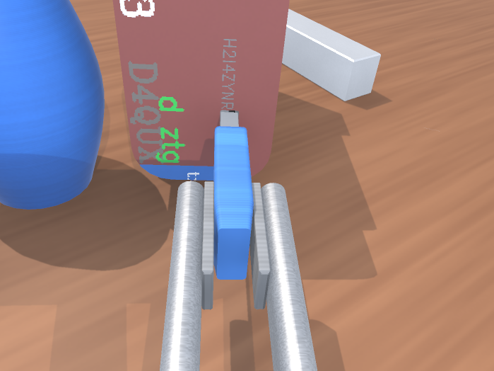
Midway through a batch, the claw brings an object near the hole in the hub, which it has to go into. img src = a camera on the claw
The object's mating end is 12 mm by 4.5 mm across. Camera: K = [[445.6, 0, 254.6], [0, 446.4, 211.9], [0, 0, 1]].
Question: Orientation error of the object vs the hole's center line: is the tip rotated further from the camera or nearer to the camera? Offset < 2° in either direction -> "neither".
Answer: neither

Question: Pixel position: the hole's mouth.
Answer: [228, 130]

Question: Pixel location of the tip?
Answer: [228, 131]

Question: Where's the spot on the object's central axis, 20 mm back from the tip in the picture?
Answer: [230, 177]

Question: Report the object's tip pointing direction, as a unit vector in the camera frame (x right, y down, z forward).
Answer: [-0.06, -0.67, 0.74]

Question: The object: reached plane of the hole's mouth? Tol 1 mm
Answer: yes

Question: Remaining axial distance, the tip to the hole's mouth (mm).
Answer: 0 mm

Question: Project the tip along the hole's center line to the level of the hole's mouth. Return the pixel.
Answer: [228, 131]

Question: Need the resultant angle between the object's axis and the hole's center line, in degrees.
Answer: 0
